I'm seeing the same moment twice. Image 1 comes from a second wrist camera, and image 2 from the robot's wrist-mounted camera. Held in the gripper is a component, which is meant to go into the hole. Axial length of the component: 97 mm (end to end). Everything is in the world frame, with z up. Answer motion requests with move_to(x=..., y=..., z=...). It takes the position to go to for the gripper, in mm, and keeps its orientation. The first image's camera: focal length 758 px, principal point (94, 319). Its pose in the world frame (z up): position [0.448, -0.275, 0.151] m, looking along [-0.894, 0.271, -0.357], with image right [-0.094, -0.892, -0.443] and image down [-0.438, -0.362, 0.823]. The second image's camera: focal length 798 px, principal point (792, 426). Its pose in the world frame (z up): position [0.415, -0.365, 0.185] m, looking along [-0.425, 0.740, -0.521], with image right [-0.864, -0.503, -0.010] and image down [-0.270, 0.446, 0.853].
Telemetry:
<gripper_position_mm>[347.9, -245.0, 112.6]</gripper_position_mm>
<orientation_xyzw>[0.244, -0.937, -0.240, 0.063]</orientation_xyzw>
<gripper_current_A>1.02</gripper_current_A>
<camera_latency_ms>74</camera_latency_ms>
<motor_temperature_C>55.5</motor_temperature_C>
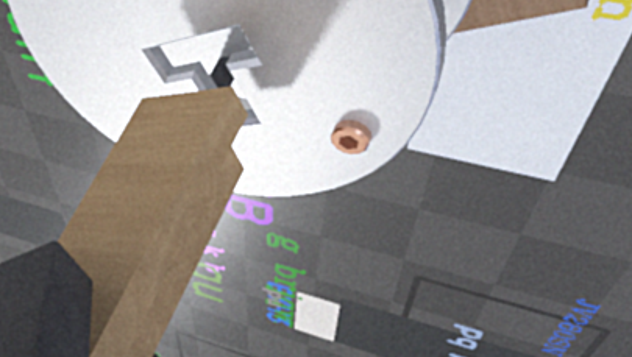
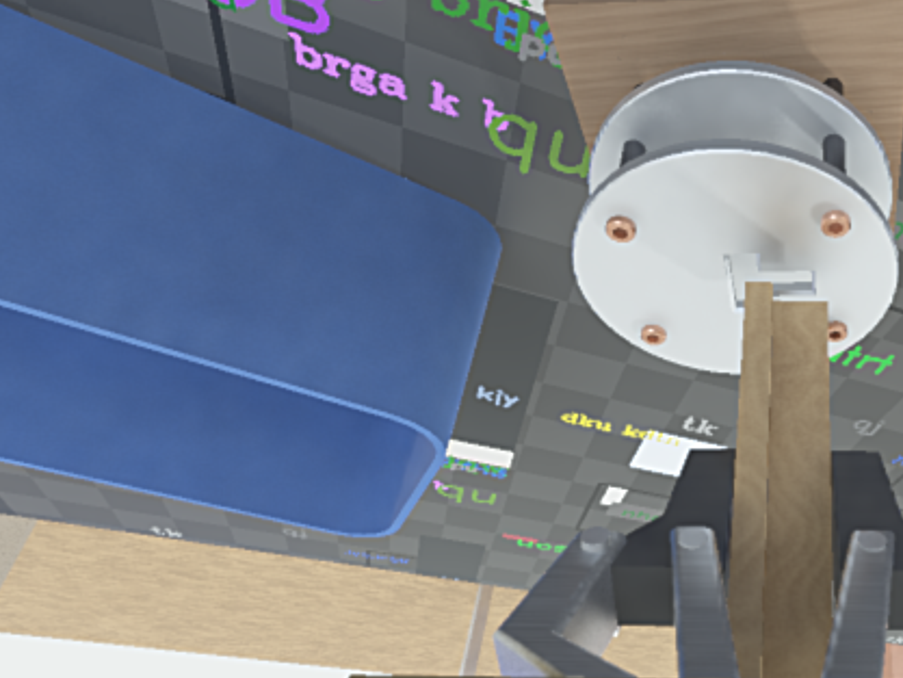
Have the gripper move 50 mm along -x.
move_to(x=297.9, y=-245.0, z=112.6)

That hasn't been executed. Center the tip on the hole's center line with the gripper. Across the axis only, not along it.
move_to(x=350.9, y=-243.1, z=112.6)

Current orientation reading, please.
[0.244, -0.937, -0.240, 0.063]
